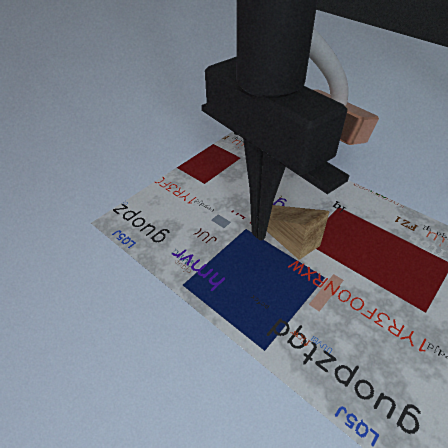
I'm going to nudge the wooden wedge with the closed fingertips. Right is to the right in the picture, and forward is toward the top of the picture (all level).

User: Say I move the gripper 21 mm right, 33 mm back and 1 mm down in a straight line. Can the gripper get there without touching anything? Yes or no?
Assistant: Yes
